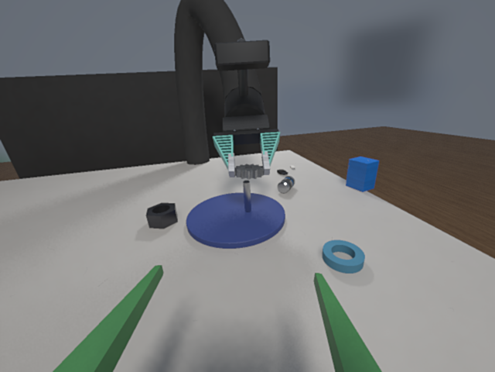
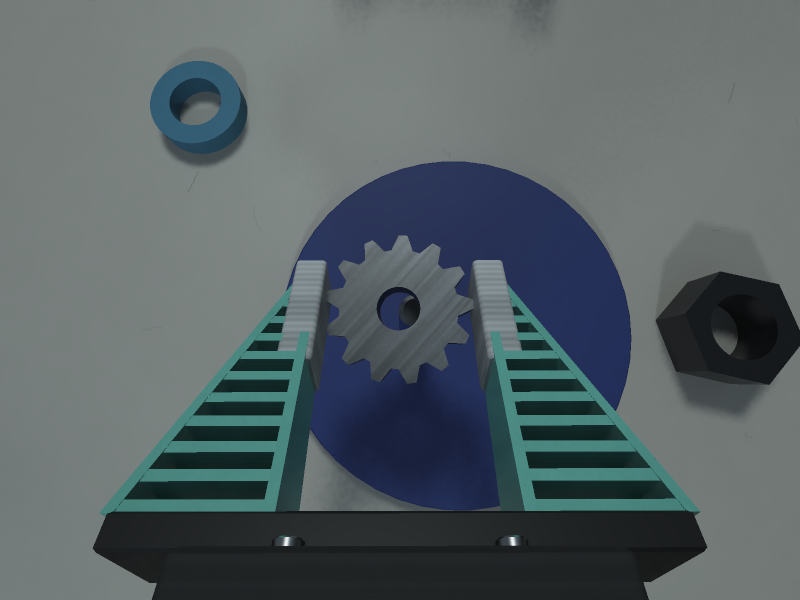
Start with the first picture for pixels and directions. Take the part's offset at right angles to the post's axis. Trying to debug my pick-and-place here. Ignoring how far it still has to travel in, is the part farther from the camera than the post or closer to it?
Farther
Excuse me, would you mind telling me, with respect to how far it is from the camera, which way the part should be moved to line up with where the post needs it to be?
Nearer the camera
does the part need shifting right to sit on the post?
no
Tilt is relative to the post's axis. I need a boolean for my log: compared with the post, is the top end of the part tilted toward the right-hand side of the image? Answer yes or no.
yes
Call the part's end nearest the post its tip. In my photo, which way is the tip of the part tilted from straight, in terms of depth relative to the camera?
Toward the camera
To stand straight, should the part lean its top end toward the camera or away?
toward
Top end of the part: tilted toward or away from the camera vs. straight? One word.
away
